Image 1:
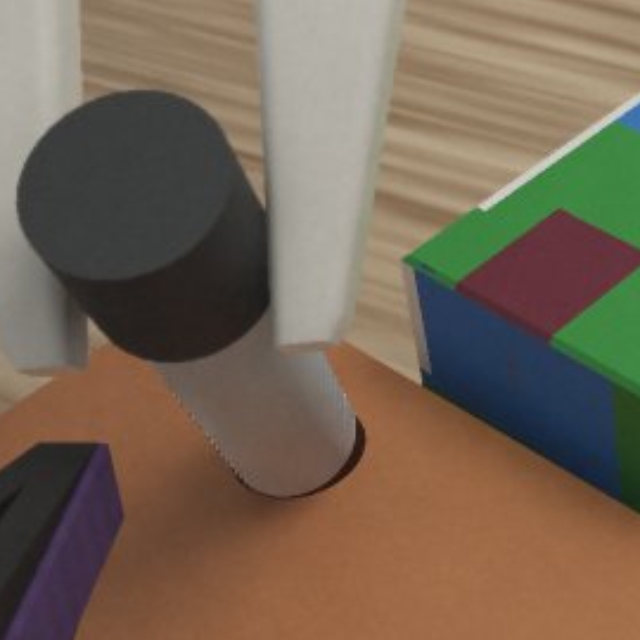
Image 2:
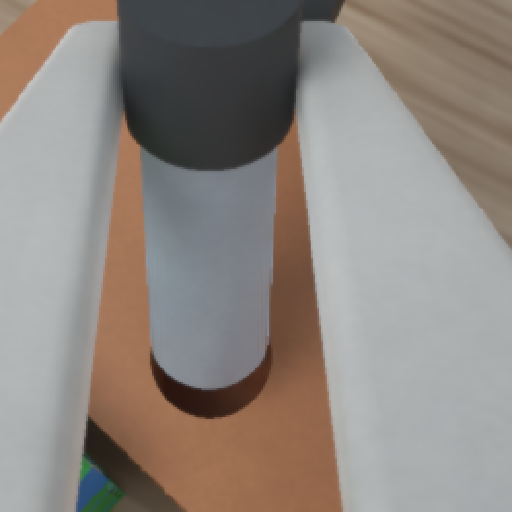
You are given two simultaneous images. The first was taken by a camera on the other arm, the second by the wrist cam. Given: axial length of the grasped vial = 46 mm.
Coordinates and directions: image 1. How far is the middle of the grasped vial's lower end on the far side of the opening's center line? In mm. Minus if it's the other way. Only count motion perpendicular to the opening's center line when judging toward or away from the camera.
-0.9
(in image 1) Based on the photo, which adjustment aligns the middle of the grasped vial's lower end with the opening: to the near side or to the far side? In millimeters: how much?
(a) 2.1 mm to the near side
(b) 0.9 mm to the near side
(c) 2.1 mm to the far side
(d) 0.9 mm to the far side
d
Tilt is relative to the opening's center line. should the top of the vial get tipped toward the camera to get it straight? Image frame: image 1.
no
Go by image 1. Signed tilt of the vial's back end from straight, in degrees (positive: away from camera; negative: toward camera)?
-23°
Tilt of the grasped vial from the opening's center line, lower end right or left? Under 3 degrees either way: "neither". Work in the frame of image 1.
Right
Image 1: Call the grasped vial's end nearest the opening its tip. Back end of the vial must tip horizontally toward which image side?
Right
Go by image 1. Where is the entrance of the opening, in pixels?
[298, 448]
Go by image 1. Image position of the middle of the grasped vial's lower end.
[293, 437]
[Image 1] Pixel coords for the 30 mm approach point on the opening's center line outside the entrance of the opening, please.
[228, 173]
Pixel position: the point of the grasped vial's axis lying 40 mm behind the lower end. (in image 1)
[152, 223]
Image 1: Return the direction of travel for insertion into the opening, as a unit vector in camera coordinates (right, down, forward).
[0.05, 0.78, 0.62]
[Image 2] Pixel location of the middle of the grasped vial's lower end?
[209, 343]
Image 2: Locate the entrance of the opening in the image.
[210, 356]
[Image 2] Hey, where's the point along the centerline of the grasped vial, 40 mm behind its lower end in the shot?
[209, 39]
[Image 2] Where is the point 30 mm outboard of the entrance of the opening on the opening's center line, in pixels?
[201, 290]
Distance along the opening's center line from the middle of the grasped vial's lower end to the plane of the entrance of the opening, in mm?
2.2 mm
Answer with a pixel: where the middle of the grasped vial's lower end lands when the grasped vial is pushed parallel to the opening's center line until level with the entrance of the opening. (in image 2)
[209, 347]
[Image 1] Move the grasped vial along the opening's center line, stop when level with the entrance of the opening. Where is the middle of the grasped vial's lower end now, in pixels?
[298, 455]
